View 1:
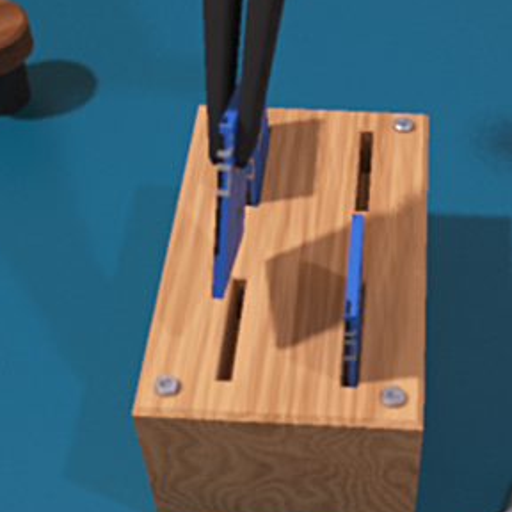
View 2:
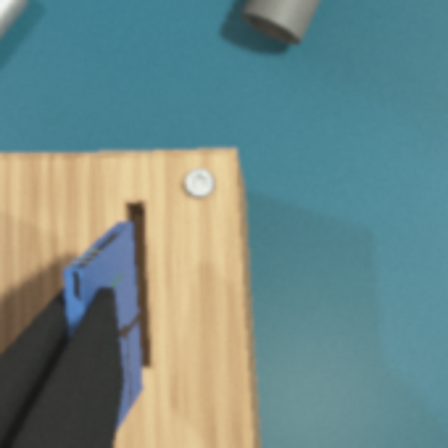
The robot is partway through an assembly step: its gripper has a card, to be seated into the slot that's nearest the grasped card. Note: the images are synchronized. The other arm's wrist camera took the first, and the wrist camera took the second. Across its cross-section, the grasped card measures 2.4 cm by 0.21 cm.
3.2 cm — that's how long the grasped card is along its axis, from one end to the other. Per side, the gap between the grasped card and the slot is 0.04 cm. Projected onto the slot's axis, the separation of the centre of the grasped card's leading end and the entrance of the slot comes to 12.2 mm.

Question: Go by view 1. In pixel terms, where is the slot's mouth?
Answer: (232, 326)
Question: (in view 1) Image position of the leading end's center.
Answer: (228, 265)
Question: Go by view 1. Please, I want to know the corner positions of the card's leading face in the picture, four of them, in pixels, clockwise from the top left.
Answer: (232, 233), (243, 235), (223, 300), (211, 298)
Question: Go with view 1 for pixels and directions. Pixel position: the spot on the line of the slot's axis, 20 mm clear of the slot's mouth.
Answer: (223, 253)
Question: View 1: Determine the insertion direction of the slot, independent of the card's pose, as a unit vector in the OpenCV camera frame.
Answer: [-0.01, 0.63, 0.78]
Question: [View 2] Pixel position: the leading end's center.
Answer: (130, 306)
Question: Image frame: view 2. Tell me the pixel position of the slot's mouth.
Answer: (137, 283)
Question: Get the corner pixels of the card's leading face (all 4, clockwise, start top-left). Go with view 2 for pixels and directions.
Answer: (117, 221), (132, 221), (143, 388), (128, 388)
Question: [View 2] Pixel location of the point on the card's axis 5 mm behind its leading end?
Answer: (123, 314)
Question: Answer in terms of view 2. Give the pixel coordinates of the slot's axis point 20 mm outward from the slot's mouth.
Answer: (119, 269)
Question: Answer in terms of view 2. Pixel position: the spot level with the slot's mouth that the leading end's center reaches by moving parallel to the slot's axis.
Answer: (140, 312)
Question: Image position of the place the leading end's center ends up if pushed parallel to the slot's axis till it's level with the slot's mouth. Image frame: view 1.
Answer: (233, 308)
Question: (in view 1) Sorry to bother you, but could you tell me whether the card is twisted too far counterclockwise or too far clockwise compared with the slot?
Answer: Clockwise
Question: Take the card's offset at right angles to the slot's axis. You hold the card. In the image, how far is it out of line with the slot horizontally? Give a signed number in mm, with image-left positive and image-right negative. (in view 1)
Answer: -0.6 mm
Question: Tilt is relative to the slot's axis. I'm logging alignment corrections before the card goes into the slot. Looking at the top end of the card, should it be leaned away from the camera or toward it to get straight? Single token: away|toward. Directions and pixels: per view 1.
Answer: toward
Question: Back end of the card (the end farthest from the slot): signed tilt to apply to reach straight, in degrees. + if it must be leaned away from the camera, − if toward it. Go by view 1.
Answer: -16.8°
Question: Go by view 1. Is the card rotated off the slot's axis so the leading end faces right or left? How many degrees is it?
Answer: 8.6° left
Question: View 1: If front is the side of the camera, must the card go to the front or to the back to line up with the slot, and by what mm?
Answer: To the front, 4.3 mm.
